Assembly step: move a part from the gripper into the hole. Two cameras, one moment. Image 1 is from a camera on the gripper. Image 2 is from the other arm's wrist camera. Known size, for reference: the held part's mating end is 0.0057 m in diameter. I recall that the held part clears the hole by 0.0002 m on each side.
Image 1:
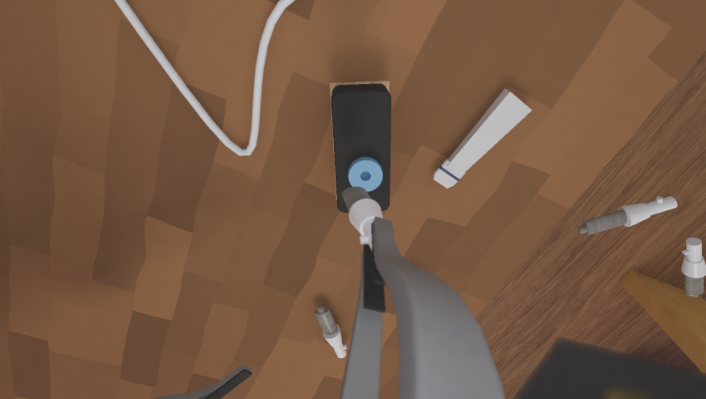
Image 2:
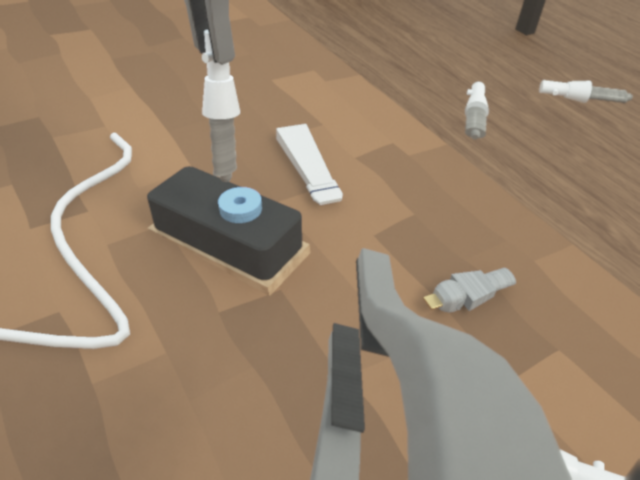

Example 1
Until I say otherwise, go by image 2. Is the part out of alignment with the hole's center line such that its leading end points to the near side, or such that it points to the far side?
Near side
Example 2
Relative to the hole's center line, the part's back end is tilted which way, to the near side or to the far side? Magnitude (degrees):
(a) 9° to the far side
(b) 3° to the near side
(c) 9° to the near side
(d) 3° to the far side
a
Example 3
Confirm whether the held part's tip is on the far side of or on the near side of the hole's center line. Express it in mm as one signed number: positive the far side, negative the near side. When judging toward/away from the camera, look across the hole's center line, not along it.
-6
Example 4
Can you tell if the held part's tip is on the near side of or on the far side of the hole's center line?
Near side
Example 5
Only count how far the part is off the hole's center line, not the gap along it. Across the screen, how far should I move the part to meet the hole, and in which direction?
5 mm to the right
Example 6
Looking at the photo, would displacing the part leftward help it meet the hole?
No
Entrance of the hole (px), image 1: (365, 176)
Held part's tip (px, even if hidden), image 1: (352, 190)
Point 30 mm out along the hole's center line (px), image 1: (369, 198)
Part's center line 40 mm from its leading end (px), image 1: (368, 221)
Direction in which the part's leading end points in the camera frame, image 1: [-0.18, -0.38, 0.91]
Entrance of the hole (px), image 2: (239, 200)
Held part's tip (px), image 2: (225, 179)
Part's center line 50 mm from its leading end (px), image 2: (218, 70)
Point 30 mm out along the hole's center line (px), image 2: (233, 148)
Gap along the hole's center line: 18 mm
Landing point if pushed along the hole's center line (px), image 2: (229, 209)
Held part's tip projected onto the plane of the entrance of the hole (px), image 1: (351, 177)
